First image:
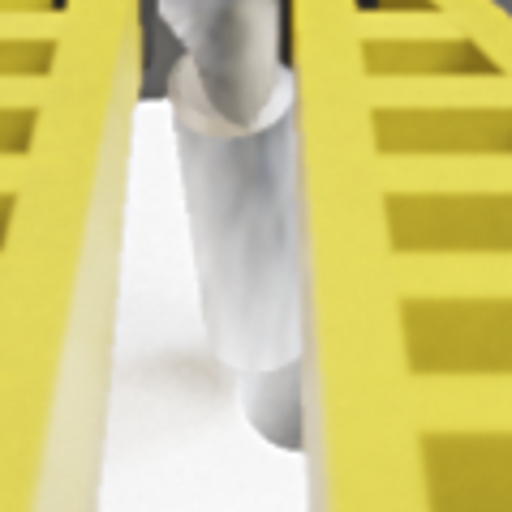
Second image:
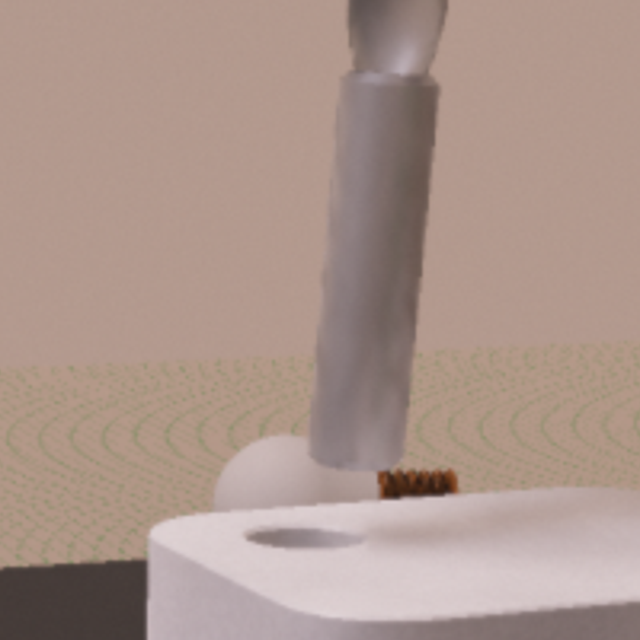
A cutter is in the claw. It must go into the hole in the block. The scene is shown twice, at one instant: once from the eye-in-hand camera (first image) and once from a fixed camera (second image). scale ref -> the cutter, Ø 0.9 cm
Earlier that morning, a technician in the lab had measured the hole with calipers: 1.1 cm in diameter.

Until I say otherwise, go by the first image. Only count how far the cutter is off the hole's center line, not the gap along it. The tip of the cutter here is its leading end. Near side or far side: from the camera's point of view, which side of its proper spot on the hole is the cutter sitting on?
Far side

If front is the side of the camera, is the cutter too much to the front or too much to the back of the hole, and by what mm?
Too much to the back, 2.0 mm.

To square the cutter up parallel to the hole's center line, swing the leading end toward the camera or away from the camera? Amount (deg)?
0°

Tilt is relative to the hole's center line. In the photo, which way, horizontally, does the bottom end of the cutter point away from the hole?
Right

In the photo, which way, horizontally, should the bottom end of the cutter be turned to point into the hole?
Left
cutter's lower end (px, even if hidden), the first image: [258, 329]
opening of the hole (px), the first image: [304, 391]
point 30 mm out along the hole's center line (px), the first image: [307, 197]
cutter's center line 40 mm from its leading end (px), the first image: [224, 36]
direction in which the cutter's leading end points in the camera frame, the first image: [0.06, 0.67, 0.74]
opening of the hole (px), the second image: [304, 536]
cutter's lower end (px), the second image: [354, 464]
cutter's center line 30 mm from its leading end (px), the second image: [384, 131]
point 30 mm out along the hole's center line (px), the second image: [317, 210]
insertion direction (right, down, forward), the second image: [0.00, 0.94, 0.33]
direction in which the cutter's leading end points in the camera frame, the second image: [-0.05, 0.95, 0.32]
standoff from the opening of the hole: 7.0 mm
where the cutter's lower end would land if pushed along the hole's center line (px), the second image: [350, 538]
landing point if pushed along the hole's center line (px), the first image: [259, 370]
